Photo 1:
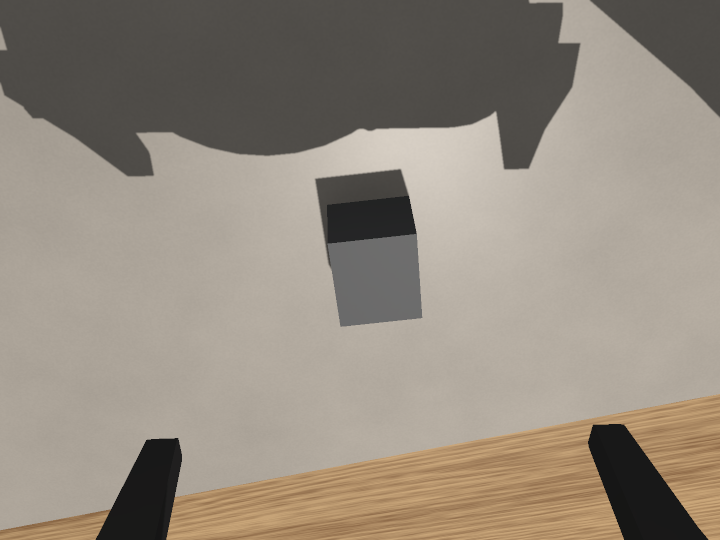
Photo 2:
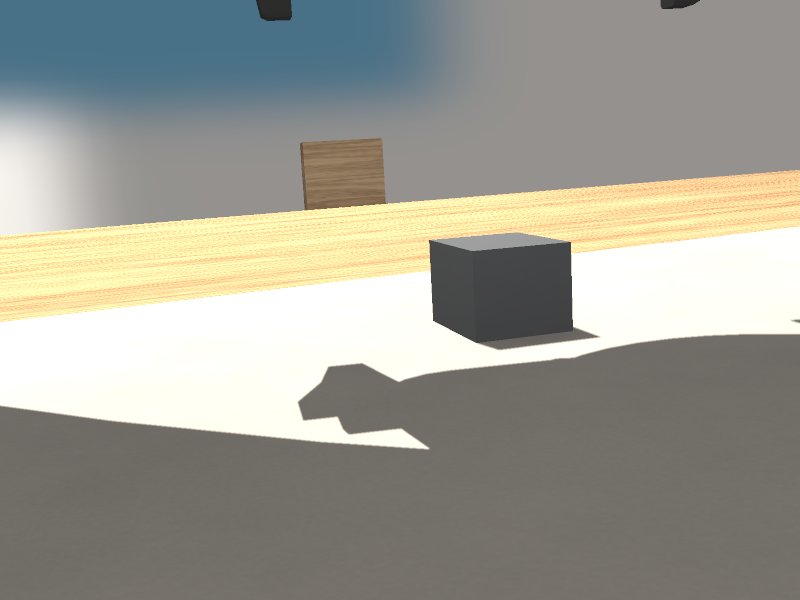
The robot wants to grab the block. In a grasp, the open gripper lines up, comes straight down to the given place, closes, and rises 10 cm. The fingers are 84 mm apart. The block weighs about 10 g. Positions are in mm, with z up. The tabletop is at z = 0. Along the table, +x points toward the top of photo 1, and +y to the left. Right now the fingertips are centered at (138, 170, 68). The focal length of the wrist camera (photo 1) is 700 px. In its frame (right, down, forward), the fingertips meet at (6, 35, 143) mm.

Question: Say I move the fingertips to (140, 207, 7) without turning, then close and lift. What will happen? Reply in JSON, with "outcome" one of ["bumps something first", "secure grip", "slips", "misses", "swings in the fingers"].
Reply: {"outcome": "bumps something first"}

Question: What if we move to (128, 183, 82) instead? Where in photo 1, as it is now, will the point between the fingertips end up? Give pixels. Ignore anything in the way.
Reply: (323, 532)

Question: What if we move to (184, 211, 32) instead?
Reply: (178, 160)

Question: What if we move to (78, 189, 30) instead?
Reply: (307, 477)

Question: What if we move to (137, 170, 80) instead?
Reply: (391, 492)

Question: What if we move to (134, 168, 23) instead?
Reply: (381, 316)

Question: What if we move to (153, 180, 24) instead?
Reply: (332, 261)
